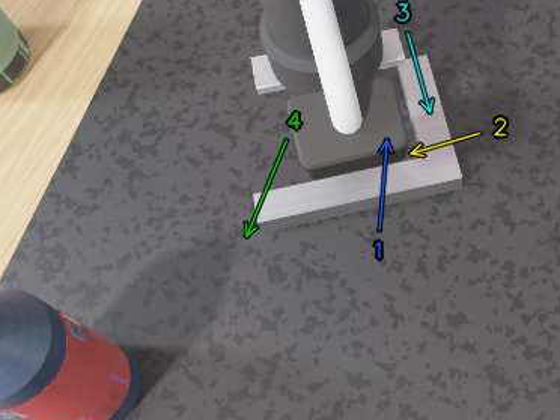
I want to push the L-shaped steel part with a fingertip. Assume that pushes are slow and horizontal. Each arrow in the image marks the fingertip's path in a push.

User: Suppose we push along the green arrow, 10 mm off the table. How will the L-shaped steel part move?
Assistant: It slides, and turns counterclockwise by about 10° (seen from above).
